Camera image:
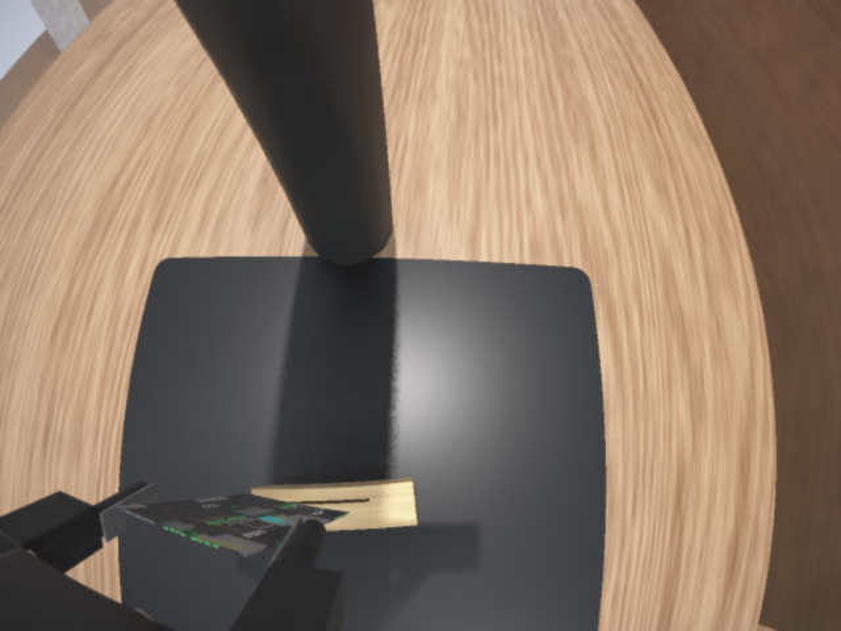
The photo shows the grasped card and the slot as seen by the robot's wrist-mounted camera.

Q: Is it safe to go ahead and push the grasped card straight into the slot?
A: Not yet. Tilt the grasped card's tail end 10° to the right, pivoting on its tip. Turn it 9° anticlockwise, as seen from its tail end. Shift the grasped card 4 mm to the right and 3 mm toward the bottom of the picture. Then push it straight in.
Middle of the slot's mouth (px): (320, 502)
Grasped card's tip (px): (296, 504)
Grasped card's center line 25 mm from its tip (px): (270, 510)
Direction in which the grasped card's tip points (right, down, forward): [0.15, 0.32, 0.94]
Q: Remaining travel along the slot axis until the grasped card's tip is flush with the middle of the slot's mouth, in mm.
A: Can't tell exactly when looking along the axis: about 33 to 58 mm. A look from the side would help.
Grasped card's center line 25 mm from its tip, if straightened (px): (280, 510)
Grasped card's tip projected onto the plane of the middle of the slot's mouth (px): (314, 496)
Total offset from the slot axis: 5 mm
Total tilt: 10°
